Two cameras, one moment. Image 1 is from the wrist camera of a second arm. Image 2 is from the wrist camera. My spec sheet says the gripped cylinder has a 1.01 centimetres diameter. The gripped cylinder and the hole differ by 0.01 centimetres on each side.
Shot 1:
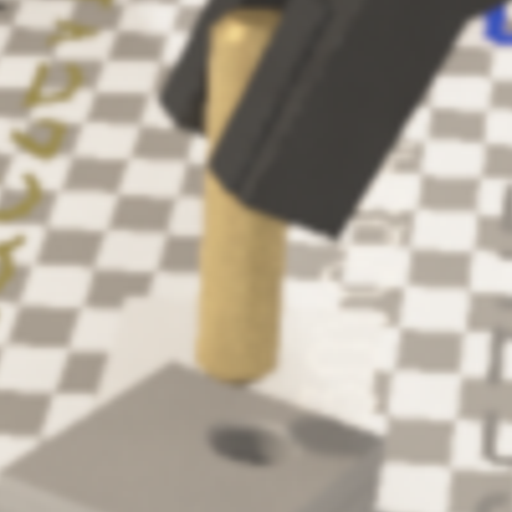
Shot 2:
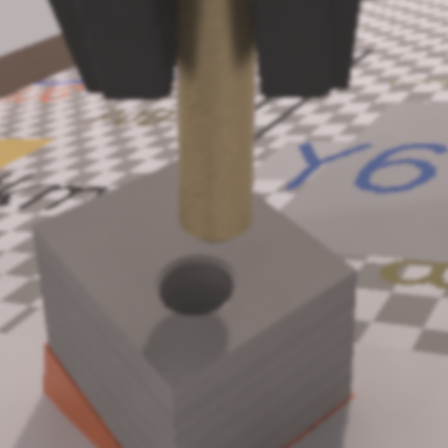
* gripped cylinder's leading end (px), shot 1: (236, 372)
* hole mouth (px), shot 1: (253, 441)
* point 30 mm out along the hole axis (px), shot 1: (283, 210)
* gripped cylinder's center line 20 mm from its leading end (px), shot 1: (246, 216)
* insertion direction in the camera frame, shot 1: [-0.12, 0.92, 0.39]
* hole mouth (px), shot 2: (196, 283)
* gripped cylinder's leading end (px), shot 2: (215, 226)
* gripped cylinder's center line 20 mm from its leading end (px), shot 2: (216, 94)
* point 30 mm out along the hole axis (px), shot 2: (187, 92)
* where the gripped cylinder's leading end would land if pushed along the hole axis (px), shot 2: (217, 273)
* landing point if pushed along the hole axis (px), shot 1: (229, 431)
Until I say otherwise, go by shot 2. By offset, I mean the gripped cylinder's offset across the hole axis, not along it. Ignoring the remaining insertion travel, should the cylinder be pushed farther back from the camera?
No.
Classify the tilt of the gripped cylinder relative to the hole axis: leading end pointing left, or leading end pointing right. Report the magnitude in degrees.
2 degrees left
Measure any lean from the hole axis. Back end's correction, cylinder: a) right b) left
b
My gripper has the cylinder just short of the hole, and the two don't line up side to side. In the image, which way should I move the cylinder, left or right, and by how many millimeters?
Left, 3.0 mm
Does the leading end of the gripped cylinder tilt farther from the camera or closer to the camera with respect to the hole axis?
closer
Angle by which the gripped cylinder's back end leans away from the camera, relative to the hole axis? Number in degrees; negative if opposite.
3
